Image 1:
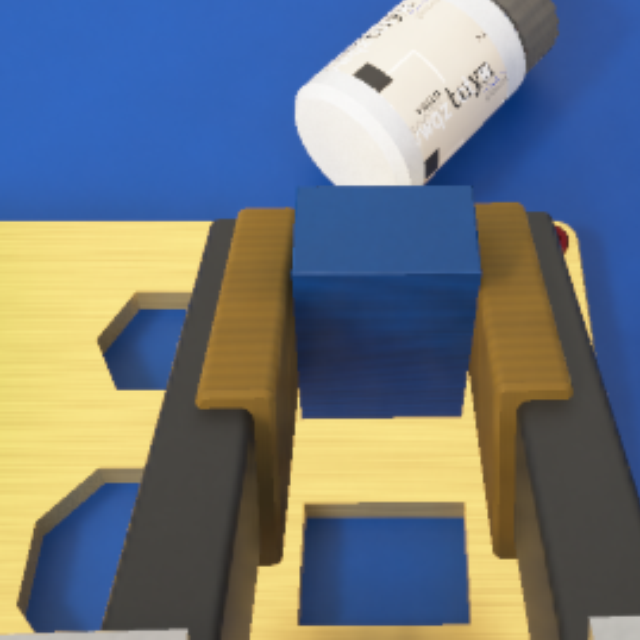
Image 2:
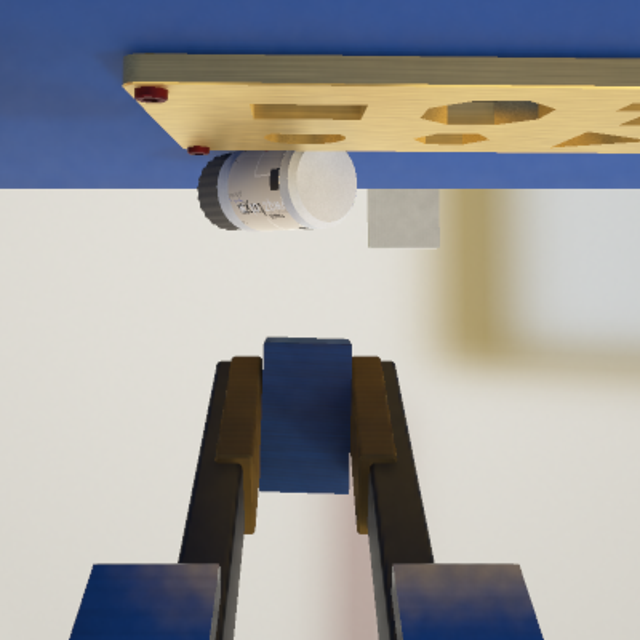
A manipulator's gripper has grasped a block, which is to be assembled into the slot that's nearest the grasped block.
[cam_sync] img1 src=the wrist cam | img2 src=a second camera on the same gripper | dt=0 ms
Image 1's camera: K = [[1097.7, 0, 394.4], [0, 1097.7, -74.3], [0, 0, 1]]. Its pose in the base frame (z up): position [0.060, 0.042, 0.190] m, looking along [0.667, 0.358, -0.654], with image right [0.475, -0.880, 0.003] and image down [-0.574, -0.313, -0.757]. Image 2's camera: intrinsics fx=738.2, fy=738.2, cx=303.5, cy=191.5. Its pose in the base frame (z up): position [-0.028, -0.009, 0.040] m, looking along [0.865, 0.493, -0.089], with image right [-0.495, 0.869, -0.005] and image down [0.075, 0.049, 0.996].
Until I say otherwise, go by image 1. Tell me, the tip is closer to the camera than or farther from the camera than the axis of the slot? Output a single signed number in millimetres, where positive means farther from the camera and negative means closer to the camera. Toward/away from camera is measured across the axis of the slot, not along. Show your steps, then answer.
Image 1: tip at (380, 375), slot at (384, 561)
Image 2: tip at (307, 340), slot at (308, 112)
Let g be the gap along the axis, d the offset away from image 1's camera, and s the offset to the right in image 1
s ≈ -0.3 mm
In image 1 it looks 20.0 mm out along the axis: 0.33 g + 0.94 d = 20.0
In image 2 it looks 51.2 mm out along the axis: 0.98 g + 0.2 d = 51.2
Solving: g = 51.6 mm, d = 3.2 mm
Answer: 3.2
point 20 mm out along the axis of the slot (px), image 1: (384, 507)
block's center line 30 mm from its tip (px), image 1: (385, 237)
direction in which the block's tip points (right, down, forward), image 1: [-0.03, 0.76, 0.65]
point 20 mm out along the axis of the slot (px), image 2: (307, 199)
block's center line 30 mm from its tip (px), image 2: (304, 476)
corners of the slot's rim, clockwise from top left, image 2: (249, 103), (368, 105), (360, 119), (253, 118)
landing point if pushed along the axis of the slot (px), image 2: (309, 115)
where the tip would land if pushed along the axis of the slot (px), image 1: (382, 538)

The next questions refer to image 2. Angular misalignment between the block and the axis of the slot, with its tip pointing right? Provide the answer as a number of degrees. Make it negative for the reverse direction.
1

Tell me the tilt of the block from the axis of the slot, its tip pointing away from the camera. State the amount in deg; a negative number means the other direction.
0
